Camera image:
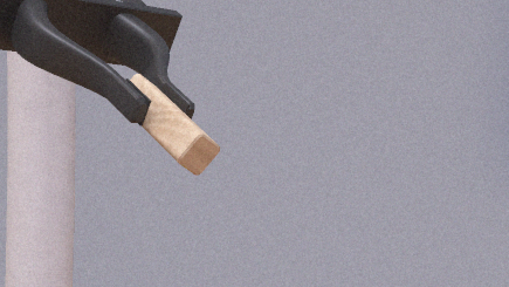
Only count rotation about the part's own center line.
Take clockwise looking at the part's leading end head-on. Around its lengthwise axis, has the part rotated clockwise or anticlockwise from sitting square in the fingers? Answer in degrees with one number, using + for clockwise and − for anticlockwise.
25
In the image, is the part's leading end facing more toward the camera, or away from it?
toward
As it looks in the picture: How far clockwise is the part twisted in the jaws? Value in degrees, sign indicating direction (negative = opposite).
25
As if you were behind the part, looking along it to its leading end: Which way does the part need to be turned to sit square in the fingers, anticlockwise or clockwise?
clockwise
